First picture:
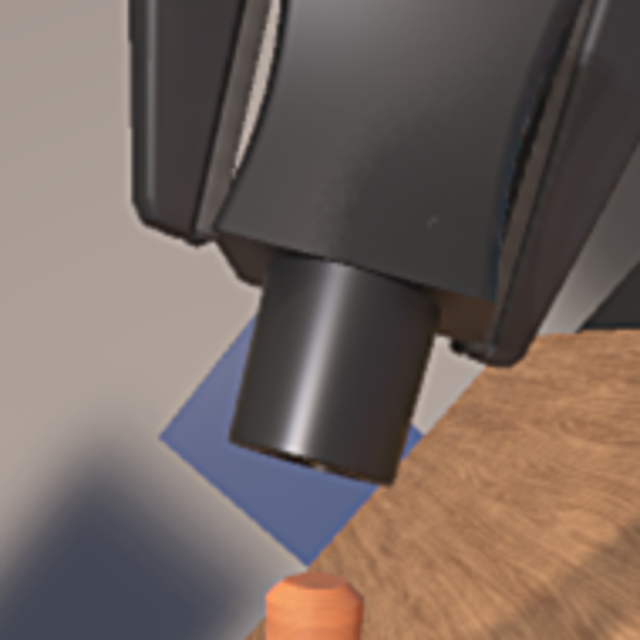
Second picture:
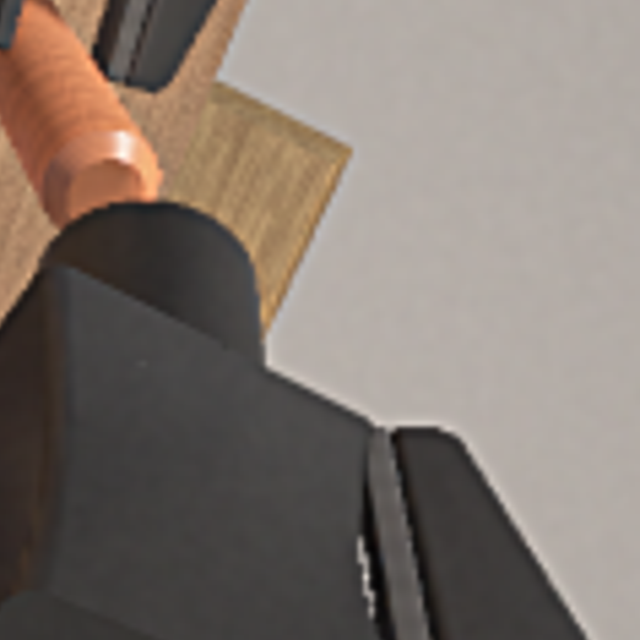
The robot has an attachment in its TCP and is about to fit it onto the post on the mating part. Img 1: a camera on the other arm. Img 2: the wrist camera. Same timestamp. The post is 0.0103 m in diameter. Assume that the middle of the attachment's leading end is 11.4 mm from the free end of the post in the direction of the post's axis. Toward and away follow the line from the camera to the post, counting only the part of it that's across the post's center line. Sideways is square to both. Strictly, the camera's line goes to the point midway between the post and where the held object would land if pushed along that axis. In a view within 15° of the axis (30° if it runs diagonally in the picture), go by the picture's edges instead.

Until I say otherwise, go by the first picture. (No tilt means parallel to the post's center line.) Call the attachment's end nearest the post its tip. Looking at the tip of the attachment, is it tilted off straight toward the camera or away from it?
Toward
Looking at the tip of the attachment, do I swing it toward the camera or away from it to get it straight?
Away
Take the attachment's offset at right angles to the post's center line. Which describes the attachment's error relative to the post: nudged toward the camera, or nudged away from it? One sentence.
It's nudged away from the camera.
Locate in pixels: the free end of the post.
[315, 580]
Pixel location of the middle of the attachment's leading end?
[310, 465]
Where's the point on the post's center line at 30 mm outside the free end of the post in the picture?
[325, 258]
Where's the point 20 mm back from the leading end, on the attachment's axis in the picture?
[364, 256]
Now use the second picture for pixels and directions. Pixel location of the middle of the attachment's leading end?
[144, 293]
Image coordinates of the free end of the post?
[106, 196]
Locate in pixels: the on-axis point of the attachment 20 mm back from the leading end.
[145, 470]
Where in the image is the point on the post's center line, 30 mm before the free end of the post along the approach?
[227, 407]
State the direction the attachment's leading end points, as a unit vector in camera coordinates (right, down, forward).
[0.01, -0.64, 0.77]
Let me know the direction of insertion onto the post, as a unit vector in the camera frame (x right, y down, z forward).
[-0.28, -0.56, 0.78]
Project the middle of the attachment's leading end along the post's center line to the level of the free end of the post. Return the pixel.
[105, 221]
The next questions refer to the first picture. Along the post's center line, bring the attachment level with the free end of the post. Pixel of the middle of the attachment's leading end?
[307, 575]
